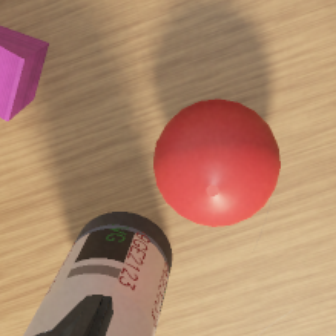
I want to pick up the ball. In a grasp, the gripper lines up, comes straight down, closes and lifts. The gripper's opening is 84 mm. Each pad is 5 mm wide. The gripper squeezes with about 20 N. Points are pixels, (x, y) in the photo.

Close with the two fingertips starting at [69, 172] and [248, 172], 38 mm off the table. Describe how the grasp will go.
A finger hits the ball on the way in.
